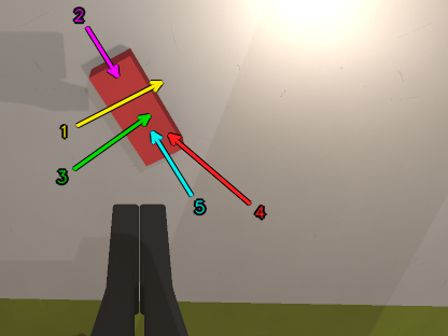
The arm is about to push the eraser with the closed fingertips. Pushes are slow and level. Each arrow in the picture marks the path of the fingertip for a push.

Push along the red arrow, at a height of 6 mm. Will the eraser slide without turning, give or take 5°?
Yes.
